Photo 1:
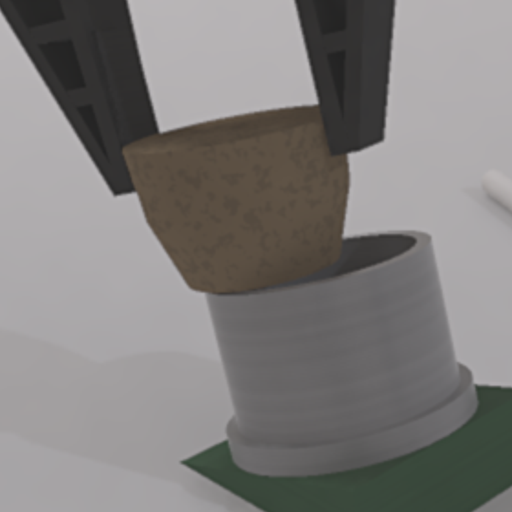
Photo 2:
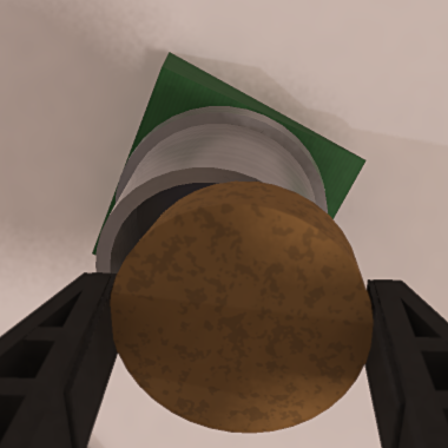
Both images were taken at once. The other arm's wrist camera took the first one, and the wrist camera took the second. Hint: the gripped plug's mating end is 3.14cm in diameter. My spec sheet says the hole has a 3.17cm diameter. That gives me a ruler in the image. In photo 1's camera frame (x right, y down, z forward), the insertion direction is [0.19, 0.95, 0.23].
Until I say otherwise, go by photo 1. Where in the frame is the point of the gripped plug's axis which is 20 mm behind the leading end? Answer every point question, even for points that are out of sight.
[236, 142]
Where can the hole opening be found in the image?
[318, 260]
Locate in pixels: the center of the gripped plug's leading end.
[264, 268]
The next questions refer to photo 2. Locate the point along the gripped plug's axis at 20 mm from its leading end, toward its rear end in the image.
[240, 319]
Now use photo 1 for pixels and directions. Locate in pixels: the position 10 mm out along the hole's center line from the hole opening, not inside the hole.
[303, 198]
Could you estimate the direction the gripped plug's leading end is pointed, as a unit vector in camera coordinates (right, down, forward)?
[0.17, 0.95, 0.27]
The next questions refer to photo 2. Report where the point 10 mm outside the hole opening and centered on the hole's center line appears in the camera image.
[201, 308]
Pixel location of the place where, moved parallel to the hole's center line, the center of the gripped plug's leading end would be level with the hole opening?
[253, 253]
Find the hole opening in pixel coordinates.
[208, 276]
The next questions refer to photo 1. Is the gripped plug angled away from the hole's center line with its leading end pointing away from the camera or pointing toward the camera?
away
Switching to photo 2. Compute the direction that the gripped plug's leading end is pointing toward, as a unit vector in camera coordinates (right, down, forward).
[0.10, -0.45, 0.89]
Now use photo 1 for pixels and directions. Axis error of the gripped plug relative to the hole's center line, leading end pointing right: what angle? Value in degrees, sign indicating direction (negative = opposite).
-1
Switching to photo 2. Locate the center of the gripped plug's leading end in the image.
[252, 255]
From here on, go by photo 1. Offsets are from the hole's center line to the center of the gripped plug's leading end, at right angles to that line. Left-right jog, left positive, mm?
-8 mm
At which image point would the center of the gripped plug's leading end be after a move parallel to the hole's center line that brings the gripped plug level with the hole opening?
[265, 273]
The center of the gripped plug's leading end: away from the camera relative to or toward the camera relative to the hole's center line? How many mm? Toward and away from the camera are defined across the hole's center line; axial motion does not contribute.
toward, 1 mm
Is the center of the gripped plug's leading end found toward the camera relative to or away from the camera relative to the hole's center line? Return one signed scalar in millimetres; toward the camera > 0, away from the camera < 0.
1
